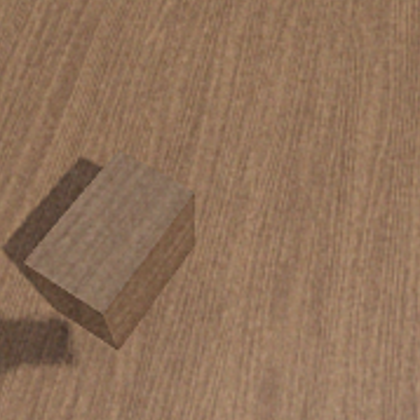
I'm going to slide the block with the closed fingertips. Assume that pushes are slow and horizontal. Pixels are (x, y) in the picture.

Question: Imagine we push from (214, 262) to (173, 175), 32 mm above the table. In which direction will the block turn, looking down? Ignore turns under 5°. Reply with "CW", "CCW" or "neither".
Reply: CCW
